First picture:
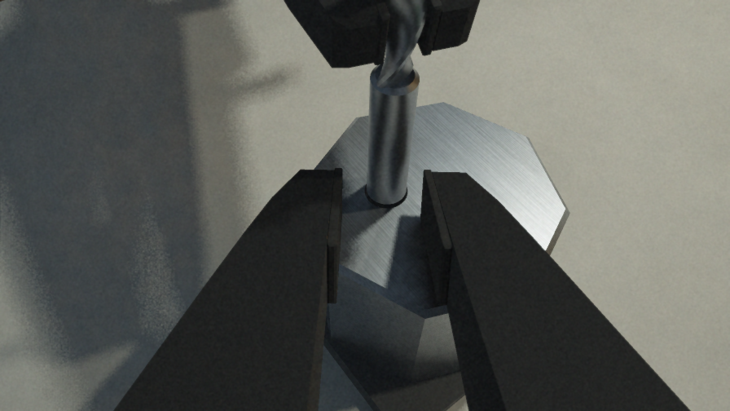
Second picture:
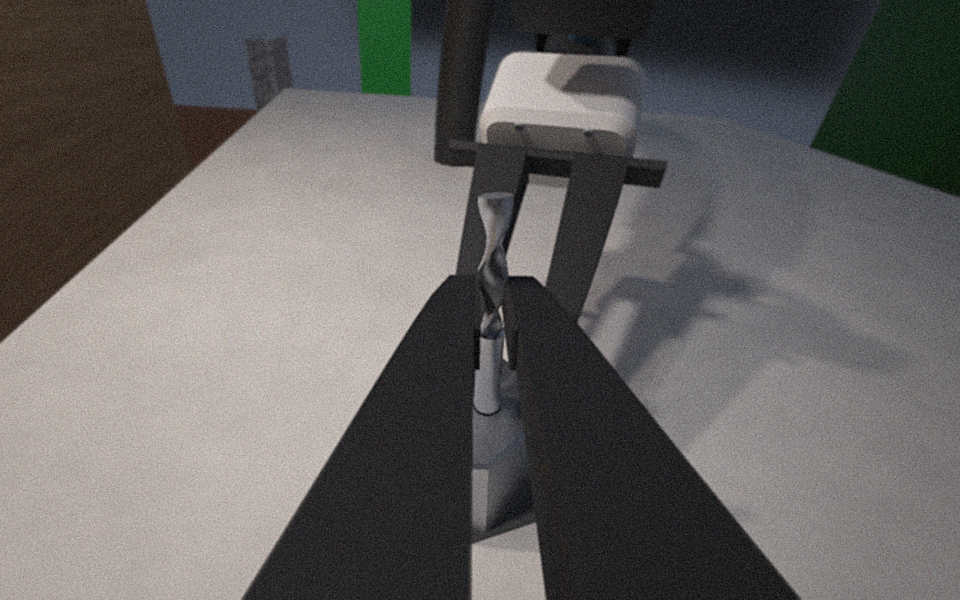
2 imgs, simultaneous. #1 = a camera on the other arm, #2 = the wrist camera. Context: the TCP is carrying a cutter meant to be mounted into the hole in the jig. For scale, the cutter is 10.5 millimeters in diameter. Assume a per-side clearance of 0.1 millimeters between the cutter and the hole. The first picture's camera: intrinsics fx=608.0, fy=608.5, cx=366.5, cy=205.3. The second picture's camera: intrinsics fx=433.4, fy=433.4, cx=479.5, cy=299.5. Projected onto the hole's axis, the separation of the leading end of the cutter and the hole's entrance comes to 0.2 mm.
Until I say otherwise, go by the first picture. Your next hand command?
It's lined up and straight, so slide it straight in.
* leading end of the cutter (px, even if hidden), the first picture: (386, 190)
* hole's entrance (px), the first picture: (386, 190)
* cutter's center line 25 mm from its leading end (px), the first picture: (391, 126)
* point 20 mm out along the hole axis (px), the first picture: (390, 140)
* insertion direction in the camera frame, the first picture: [-0.02, 0.58, 0.82]
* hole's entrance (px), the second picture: (487, 405)
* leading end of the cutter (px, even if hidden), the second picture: (487, 405)
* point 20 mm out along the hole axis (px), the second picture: (488, 370)
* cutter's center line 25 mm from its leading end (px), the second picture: (489, 360)
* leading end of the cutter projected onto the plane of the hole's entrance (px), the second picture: (487, 405)
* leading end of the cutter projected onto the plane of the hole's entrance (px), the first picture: (386, 190)
